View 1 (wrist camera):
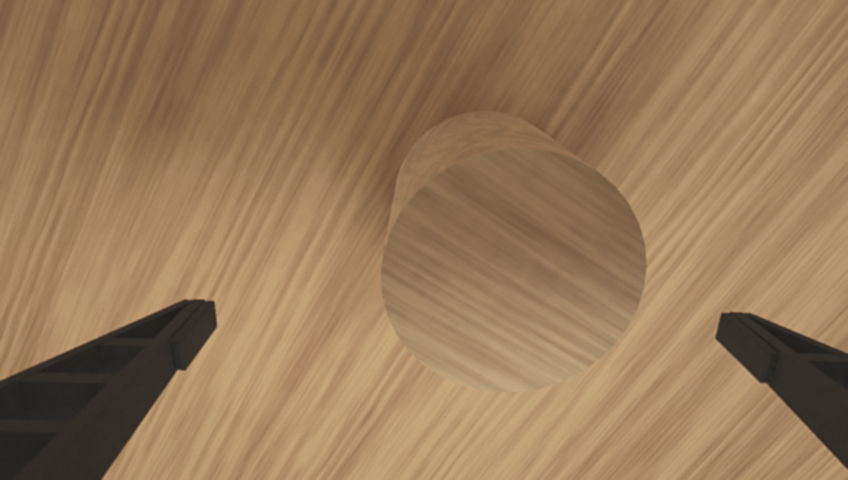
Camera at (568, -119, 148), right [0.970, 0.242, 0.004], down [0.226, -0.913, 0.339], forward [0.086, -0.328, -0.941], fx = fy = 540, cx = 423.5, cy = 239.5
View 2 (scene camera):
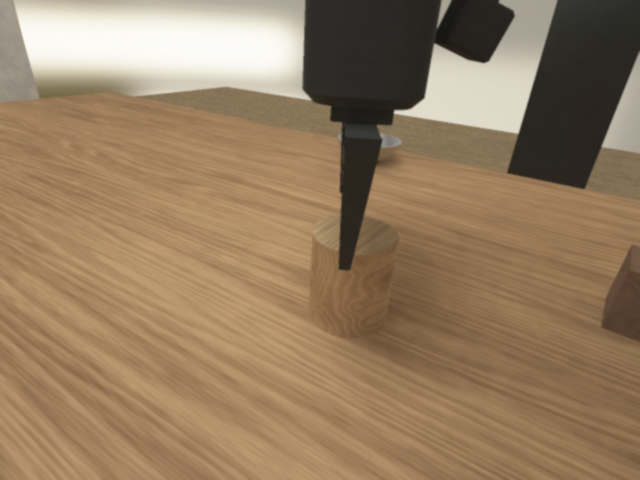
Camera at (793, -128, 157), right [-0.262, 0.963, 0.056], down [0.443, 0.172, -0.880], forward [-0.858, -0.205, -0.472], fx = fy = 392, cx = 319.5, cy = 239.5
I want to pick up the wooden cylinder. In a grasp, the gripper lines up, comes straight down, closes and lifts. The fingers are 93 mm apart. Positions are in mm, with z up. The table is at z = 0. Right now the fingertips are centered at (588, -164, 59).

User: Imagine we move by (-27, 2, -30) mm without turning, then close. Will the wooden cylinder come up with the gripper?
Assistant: No

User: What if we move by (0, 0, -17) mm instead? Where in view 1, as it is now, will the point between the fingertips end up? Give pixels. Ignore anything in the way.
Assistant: (462, 281)

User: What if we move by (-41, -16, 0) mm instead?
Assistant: (239, 345)

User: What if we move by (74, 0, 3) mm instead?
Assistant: (837, 406)
